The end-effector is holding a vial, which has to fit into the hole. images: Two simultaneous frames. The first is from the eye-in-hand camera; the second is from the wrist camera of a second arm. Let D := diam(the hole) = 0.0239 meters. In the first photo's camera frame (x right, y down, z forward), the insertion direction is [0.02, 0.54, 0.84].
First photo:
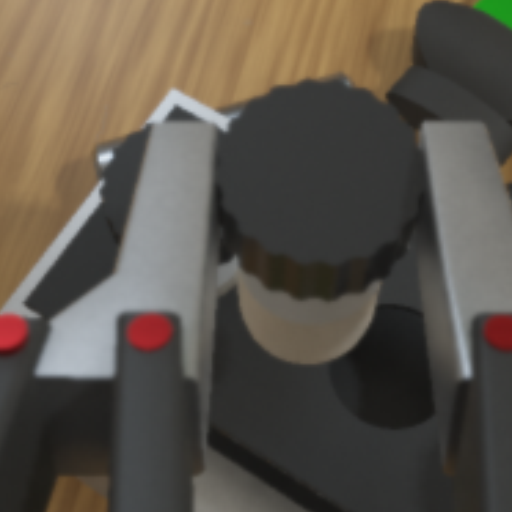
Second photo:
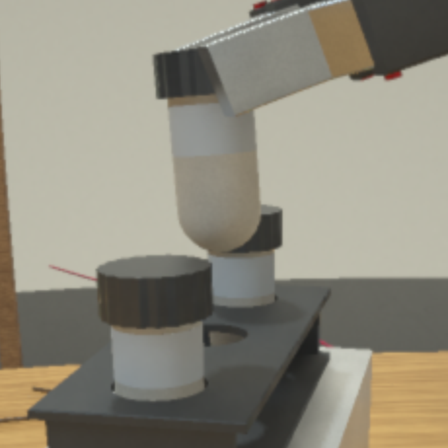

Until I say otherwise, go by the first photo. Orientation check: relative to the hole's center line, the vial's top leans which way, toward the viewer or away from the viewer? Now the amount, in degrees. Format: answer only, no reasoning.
2° away
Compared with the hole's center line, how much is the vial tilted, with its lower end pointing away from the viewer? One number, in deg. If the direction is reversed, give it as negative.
-2
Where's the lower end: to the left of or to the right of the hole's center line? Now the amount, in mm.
16.0 mm left
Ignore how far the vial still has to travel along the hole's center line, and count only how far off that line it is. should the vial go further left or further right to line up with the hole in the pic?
further right
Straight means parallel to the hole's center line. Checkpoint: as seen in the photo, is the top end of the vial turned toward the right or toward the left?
right
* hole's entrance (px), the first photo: (391, 364)
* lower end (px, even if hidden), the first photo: (304, 318)
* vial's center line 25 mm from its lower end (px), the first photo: (311, 256)
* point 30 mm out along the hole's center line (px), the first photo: (401, 311)
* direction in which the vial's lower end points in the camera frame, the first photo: [-0.03, 0.57, 0.82]
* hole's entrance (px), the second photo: (206, 334)
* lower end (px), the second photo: (222, 250)
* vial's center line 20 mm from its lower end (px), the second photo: (216, 175)
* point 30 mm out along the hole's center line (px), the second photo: (203, 232)
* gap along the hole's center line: 27.5 mm
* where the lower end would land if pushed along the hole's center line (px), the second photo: (224, 349)
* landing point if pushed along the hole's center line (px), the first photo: (306, 366)
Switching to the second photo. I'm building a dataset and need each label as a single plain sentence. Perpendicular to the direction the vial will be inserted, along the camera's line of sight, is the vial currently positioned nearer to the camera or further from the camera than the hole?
It is positioned nearer to the camera.
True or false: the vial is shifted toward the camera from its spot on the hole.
True
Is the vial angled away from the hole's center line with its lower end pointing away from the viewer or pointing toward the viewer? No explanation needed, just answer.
toward
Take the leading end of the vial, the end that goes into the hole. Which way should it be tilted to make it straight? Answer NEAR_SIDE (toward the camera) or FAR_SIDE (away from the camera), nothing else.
FAR_SIDE
